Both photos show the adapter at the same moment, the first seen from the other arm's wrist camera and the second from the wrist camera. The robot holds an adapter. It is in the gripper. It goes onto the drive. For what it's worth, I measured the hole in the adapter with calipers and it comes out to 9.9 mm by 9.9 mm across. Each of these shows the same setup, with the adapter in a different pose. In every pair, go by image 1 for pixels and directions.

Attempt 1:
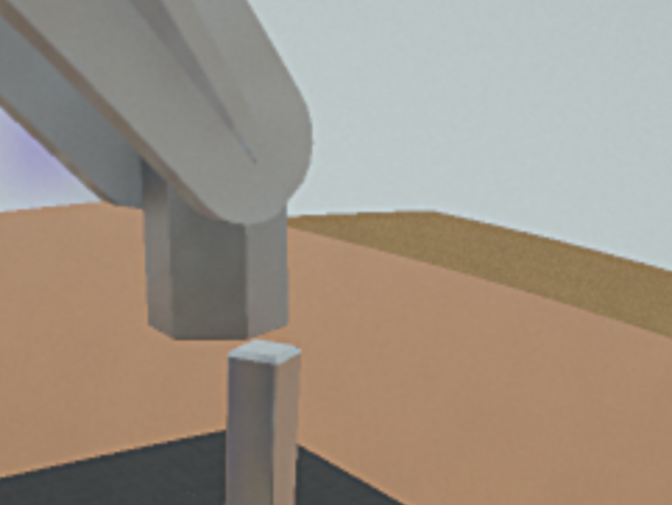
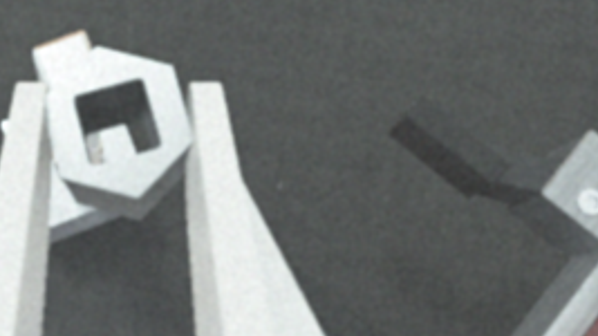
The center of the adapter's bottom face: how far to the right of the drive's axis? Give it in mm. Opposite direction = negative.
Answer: -7.5

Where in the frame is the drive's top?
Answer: (265, 347)

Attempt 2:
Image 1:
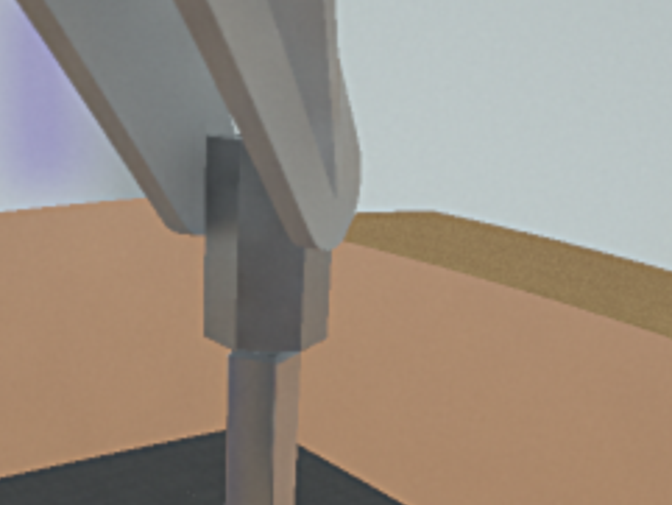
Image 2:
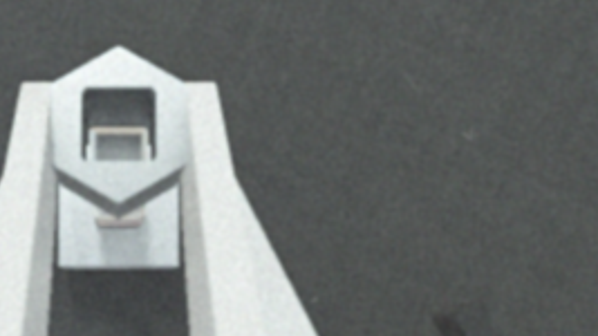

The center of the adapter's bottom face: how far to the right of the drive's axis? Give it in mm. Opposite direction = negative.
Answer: 0.0

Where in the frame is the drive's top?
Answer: (265, 347)

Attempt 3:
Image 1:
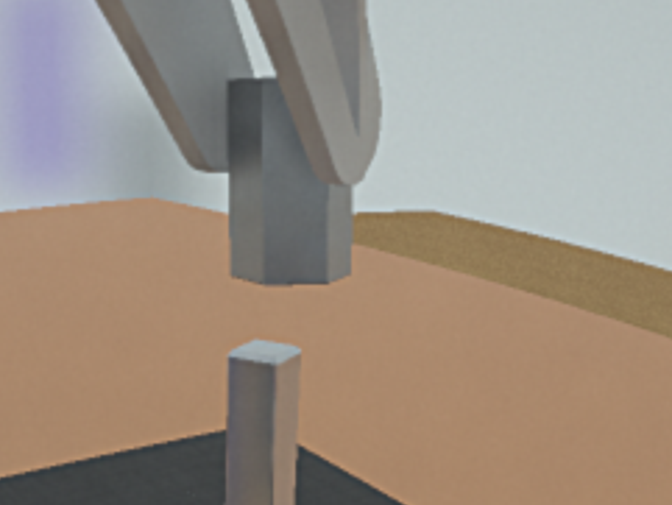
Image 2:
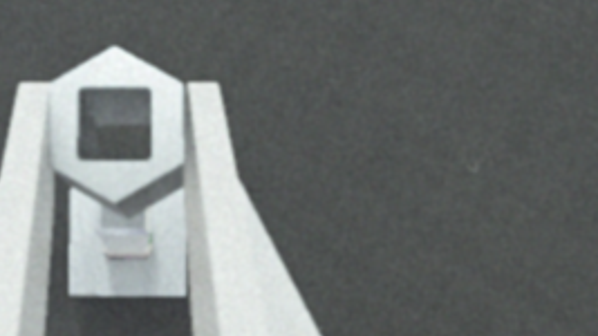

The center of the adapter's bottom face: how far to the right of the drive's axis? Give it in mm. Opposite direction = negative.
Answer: +3.9

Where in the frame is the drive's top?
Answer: (265, 347)

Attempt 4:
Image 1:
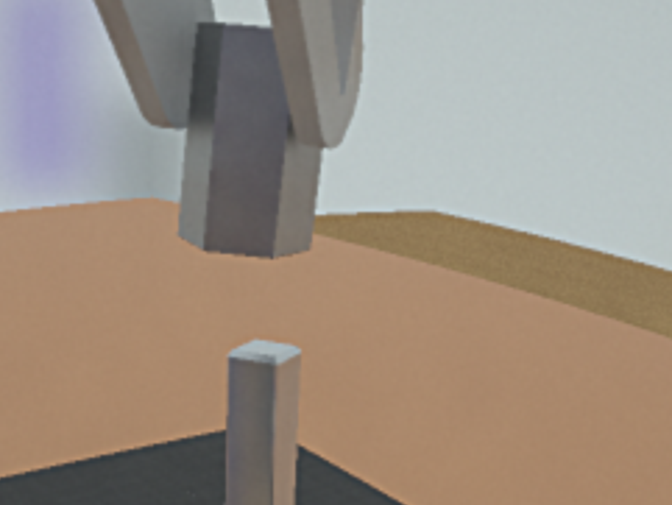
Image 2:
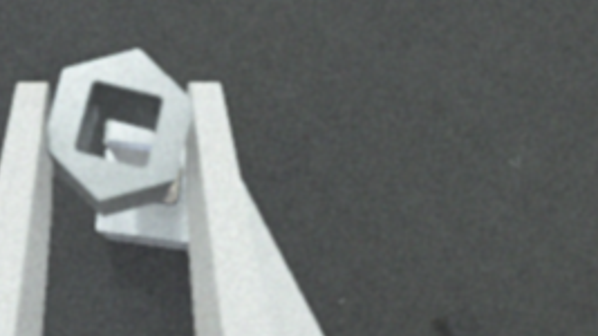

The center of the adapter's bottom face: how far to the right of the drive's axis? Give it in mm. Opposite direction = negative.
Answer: -3.9

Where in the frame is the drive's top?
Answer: (265, 347)

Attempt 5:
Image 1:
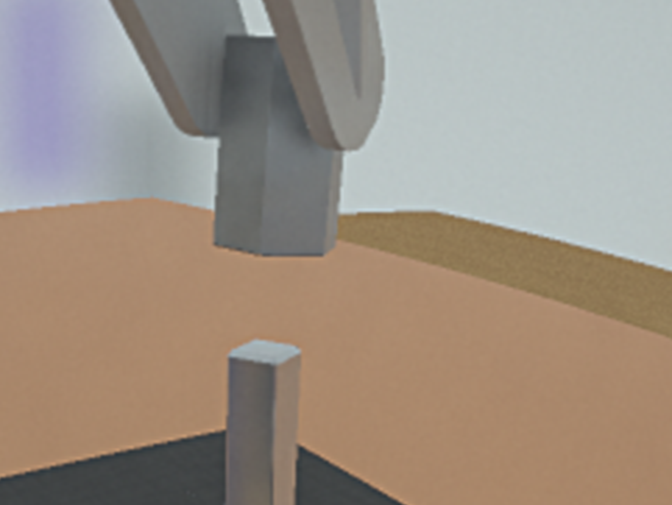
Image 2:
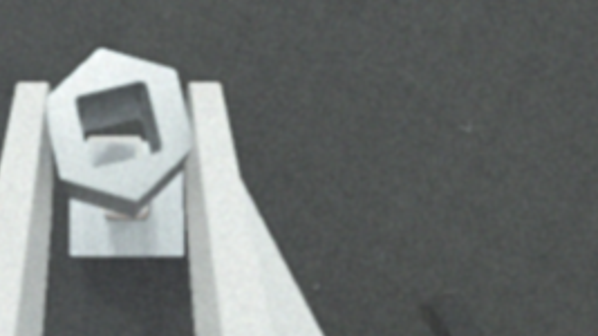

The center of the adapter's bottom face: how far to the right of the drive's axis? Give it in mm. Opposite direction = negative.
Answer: +1.1

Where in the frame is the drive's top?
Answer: (265, 347)
